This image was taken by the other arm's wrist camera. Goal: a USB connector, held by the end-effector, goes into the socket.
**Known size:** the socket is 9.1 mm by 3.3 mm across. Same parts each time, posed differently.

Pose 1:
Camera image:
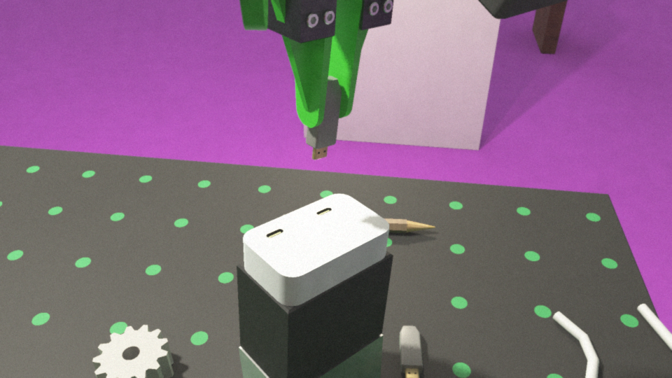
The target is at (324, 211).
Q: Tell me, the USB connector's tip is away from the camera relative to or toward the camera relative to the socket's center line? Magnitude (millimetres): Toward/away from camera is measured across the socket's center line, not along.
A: Away, 0.6 mm

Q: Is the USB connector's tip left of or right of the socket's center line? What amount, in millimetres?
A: Left, 3.7 mm

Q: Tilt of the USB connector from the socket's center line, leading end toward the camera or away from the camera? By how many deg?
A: Toward, 4 degrees

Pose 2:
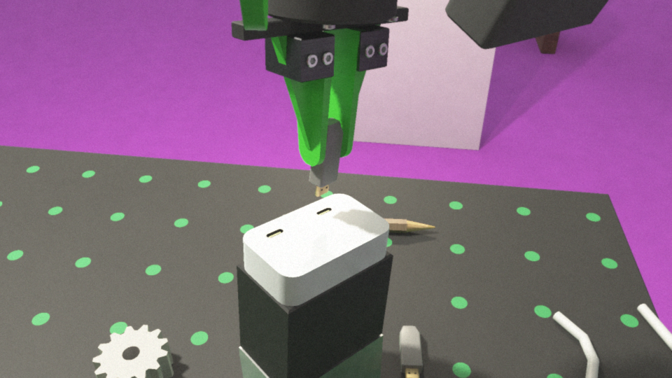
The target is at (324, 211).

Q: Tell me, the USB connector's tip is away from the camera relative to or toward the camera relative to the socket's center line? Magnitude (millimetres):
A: Toward, 0.5 mm

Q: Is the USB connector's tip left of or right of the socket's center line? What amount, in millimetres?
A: Left, 1.7 mm

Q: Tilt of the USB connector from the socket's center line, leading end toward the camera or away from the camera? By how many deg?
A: Toward, 2 degrees

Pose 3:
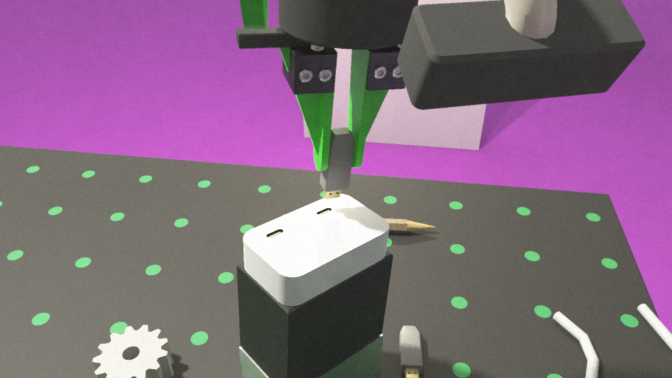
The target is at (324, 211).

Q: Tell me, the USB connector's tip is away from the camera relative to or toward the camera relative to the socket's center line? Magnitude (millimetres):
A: Away, 3.5 mm

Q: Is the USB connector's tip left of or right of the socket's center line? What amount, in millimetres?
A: Right, 3.6 mm

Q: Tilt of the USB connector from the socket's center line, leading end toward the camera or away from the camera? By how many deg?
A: Away, 4 degrees

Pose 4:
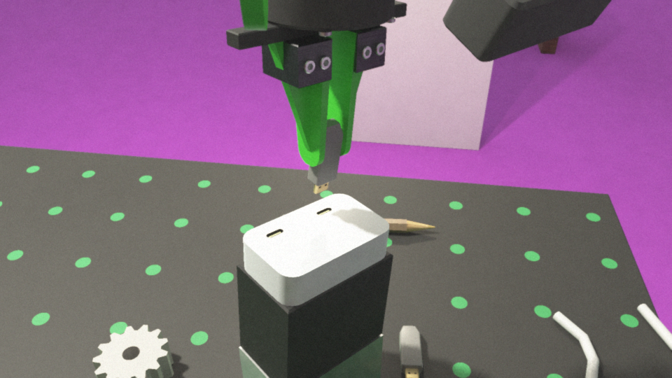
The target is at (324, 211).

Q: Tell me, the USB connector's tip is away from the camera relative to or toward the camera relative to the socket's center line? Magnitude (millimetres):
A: Away, 1.7 mm

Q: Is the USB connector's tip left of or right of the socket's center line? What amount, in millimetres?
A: Left, 2.4 mm

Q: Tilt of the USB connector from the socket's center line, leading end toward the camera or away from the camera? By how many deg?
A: Away, 4 degrees

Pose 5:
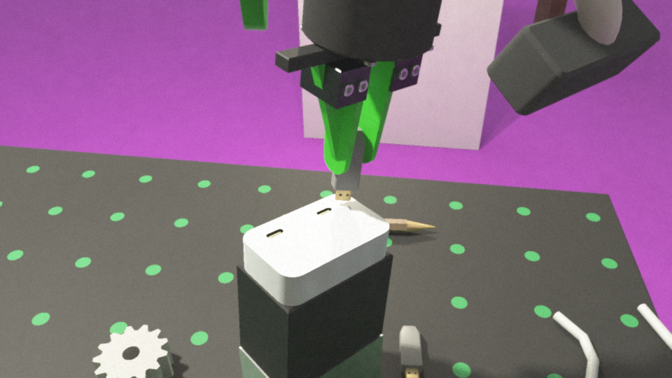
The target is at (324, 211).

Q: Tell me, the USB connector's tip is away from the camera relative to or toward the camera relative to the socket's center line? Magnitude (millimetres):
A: Away, 7.9 mm

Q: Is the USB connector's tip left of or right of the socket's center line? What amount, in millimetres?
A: Right, 8.7 mm

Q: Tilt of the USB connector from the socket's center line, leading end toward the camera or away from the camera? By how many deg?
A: Toward, 8 degrees

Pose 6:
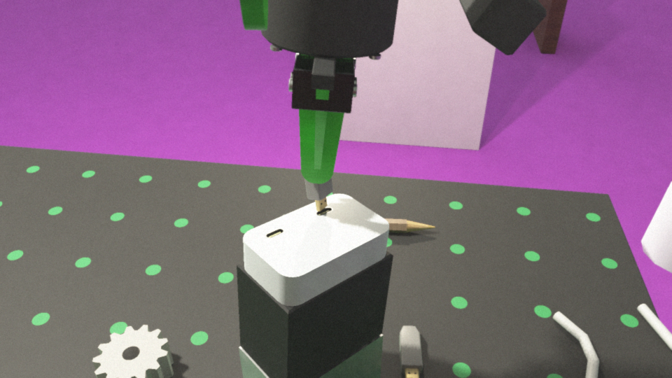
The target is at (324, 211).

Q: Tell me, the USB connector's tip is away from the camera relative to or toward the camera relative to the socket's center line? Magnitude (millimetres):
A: Away, 1.0 mm

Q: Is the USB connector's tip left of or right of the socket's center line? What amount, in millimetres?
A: Left, 1.1 mm

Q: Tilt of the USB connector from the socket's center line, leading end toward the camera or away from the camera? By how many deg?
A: Toward, 10 degrees

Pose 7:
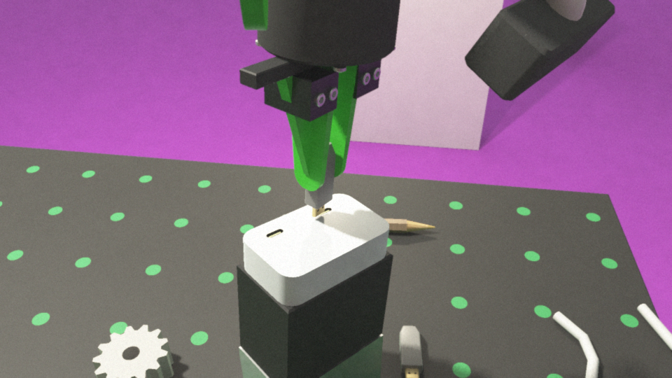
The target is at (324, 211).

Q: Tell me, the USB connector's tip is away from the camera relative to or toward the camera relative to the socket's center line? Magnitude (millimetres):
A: Toward, 4.4 mm

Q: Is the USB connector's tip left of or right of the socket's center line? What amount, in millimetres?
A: Left, 2.9 mm

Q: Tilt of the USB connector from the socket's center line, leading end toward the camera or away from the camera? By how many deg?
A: 0 degrees

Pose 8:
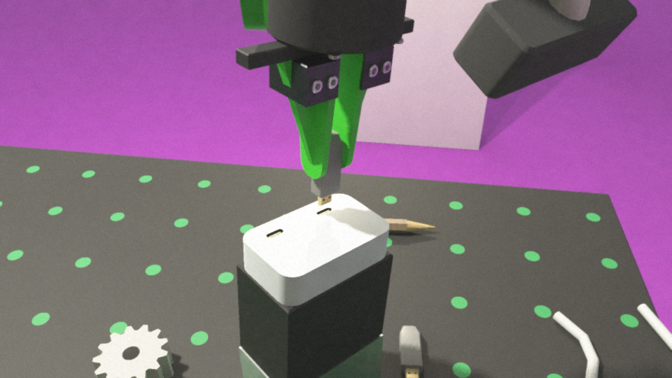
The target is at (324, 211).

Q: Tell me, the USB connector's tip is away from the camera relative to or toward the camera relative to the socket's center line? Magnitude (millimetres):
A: 0.0 mm

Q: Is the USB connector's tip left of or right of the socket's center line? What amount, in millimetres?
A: 0.0 mm

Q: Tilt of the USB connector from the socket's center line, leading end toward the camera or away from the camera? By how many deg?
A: 0 degrees
